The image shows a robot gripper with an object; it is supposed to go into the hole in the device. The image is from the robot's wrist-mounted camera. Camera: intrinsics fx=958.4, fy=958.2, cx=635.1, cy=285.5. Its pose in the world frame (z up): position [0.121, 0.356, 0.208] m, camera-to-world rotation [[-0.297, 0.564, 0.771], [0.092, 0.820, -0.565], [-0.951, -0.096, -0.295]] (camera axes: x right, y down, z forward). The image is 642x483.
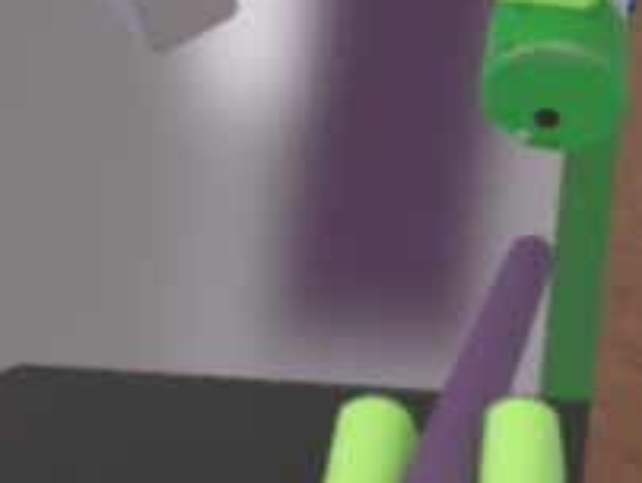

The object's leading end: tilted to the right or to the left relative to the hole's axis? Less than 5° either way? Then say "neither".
Right

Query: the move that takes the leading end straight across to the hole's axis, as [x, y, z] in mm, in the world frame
[1.0, 0.0, -0.3]

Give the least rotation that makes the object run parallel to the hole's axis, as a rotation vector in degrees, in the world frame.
[-12, 3, -27]

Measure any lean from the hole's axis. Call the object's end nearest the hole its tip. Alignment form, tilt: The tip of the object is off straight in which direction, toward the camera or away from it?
The tip is off straight by 29.0° away from the camera.

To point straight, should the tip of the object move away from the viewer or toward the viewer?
toward

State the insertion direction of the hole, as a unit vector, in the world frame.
[0.00, -1.00, -0.10]

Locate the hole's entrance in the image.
[547, 118]

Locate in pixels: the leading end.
[536, 244]

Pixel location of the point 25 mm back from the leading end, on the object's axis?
[506, 319]

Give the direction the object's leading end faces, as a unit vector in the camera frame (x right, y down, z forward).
[0.06, -0.41, 0.91]

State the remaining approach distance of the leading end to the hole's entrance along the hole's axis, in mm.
27.2 mm

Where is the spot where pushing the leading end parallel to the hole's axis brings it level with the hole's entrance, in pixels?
[546, 114]

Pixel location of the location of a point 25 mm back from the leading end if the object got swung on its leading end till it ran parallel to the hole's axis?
[525, 392]
